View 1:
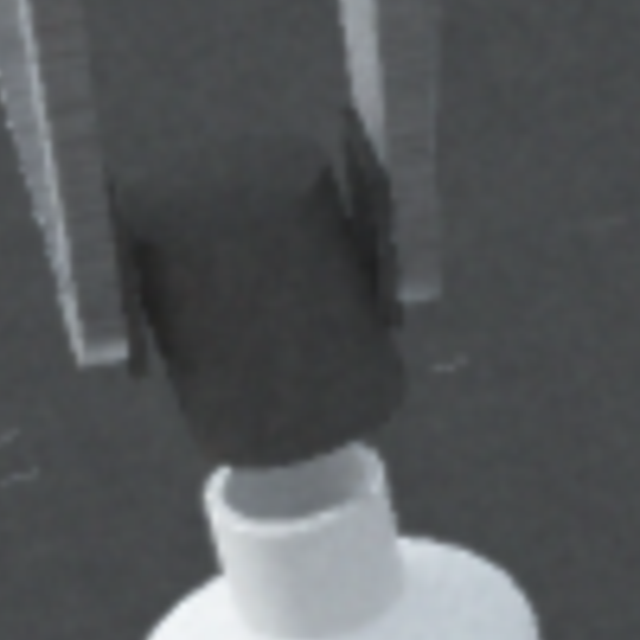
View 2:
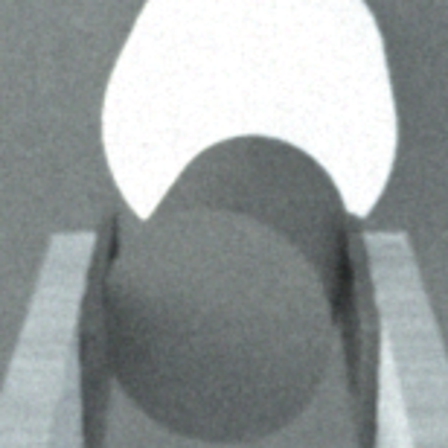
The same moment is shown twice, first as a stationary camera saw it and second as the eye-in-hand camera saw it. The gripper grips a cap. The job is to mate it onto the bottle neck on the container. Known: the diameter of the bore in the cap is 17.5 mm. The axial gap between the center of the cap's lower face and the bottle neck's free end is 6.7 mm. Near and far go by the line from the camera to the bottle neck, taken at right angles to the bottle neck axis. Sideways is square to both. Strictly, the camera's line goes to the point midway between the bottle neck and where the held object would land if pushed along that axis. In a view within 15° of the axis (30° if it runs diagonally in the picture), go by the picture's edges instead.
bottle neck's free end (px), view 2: (238, 205)
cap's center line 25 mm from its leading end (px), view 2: (215, 323)
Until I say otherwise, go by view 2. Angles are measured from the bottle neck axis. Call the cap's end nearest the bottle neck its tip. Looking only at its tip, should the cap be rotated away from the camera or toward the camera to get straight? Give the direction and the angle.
Toward the camera, 7°
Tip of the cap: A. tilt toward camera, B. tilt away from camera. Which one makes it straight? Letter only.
A
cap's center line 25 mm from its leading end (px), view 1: (220, 193)
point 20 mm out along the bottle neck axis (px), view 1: (253, 312)
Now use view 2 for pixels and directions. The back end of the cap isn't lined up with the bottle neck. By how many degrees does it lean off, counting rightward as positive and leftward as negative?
-7°
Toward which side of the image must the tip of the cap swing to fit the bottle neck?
Left
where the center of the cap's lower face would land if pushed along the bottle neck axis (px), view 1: (316, 470)
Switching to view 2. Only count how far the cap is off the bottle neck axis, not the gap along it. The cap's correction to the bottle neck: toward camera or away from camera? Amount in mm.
Away from camera, 1.1 mm.
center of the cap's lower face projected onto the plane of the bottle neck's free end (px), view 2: (258, 198)
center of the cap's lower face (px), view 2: (256, 226)
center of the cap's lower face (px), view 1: (303, 414)
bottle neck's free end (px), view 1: (293, 481)
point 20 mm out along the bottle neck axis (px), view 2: (225, 297)
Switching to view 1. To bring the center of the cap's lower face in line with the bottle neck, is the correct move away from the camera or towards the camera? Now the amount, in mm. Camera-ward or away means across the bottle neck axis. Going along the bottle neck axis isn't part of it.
towards, 1.1 mm
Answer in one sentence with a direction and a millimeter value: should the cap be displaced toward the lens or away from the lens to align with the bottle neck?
It should be displaced 1.1 mm toward the lens.
